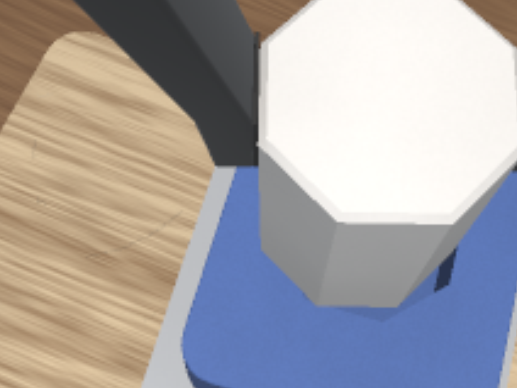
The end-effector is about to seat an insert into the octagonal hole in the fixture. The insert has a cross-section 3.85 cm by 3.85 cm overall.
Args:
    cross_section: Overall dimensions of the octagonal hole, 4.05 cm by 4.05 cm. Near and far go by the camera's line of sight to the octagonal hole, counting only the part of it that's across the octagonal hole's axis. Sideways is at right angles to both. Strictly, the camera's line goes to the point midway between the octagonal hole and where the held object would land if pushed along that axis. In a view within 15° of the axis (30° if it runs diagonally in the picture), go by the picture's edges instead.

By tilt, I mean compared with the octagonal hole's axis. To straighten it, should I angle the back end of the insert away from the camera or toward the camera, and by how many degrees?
Away from the camera, 2 degrees
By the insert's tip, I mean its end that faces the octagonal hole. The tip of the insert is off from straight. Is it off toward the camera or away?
away
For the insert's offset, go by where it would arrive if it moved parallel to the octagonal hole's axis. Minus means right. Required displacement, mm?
-3 mm
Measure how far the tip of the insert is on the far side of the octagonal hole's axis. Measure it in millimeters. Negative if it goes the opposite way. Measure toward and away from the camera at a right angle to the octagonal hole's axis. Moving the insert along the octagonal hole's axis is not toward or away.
-3
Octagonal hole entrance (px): x=367, y=222
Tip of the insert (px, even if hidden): x=355, y=214
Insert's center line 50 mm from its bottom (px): x=384, y=120
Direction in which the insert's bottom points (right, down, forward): [-0.04, 0.35, 0.94]
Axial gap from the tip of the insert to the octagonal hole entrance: 11 mm
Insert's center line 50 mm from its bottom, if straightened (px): x=396, y=112
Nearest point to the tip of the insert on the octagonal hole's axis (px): x=374, y=205
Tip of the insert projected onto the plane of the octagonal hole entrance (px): x=348, y=231
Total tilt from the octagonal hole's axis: 3°
